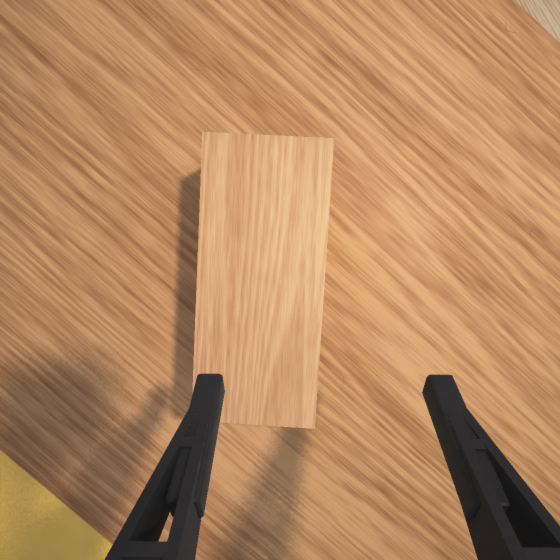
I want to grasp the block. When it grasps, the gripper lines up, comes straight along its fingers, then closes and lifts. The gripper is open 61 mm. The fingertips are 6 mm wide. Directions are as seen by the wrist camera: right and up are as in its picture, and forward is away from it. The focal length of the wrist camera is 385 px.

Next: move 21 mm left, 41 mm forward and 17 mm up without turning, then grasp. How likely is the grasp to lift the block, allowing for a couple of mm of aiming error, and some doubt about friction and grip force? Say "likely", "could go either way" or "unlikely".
likely
